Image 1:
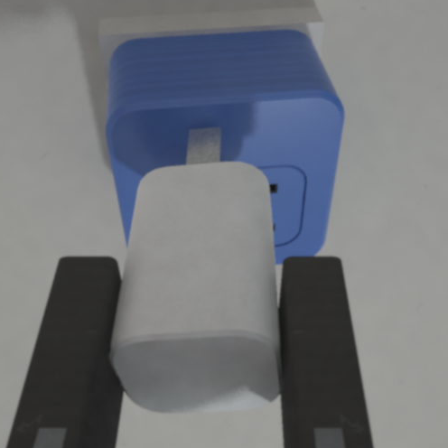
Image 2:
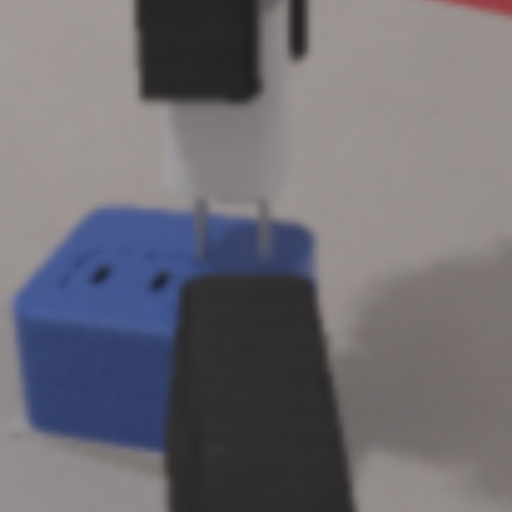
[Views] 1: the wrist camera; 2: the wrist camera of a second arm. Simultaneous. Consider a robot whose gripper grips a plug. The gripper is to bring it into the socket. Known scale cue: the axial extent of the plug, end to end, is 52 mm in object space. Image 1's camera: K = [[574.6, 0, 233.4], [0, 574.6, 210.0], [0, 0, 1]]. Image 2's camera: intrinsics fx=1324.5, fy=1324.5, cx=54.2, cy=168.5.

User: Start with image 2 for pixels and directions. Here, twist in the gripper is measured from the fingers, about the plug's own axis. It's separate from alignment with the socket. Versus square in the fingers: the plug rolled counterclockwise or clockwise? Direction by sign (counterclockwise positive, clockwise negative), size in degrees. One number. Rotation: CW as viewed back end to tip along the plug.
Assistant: 6
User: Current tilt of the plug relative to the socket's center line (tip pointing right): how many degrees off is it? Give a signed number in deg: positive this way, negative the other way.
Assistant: -1
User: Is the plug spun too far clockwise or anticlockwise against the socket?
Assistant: anticlockwise
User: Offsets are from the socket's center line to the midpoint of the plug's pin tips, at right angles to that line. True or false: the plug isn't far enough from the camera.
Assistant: False
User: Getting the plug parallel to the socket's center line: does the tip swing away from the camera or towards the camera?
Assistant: Away
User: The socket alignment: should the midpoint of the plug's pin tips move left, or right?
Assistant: Left
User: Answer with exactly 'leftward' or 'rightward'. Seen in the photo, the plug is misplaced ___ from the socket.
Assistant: rightward
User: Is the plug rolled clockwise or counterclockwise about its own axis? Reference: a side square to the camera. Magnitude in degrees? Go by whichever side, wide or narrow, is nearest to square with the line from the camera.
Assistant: Hard to tell from this view: somewhere between 21° clockwise and 12° counterclockwise. I'd look again from closer, or from another side.
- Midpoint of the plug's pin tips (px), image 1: [209, 154]
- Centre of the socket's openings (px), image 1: [260, 210]
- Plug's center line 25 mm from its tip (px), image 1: [205, 242]
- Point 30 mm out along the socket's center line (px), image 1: [284, 313]
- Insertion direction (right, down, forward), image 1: [-0.13, -0.68, 0.72]
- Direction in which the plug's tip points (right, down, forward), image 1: [0.00, -0.71, 0.71]
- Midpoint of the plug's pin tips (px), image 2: [234, 257]
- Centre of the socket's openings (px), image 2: [130, 277]
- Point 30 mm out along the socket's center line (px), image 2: [118, 138]
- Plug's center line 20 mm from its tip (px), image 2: [230, 162]
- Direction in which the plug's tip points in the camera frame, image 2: [0.08, 0.96, 0.27]
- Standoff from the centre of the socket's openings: 0.6 mm
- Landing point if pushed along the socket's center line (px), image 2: [235, 260]
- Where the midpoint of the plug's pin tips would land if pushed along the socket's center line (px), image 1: [209, 152]
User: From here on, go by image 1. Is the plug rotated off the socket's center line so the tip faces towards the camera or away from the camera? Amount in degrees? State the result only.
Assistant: 1° towards
